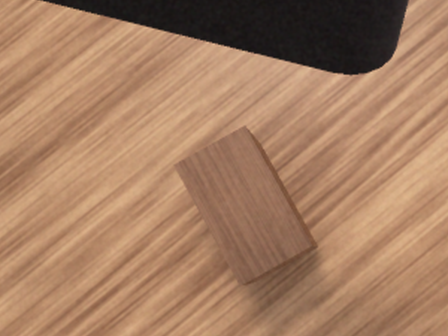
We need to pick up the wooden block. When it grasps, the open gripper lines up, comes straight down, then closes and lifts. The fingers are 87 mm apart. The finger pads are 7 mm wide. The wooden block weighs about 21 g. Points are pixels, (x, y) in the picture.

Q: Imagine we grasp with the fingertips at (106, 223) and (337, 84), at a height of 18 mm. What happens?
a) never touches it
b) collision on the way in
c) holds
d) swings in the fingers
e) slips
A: c
